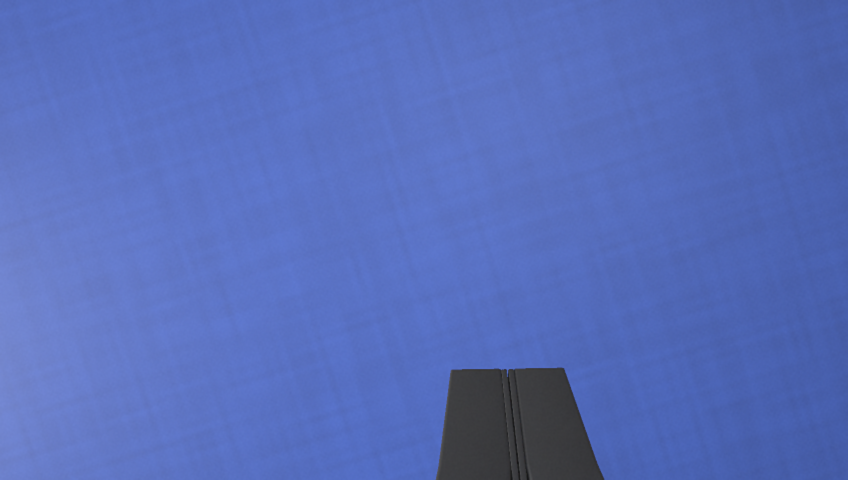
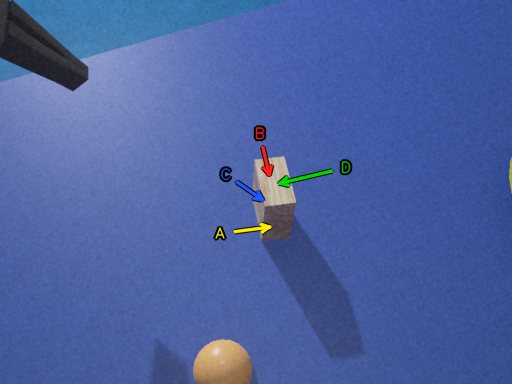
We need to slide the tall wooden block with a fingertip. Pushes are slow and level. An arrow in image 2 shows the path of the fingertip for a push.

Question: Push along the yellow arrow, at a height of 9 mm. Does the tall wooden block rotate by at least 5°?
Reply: Yes

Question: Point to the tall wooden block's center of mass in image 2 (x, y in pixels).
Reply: (272, 199)
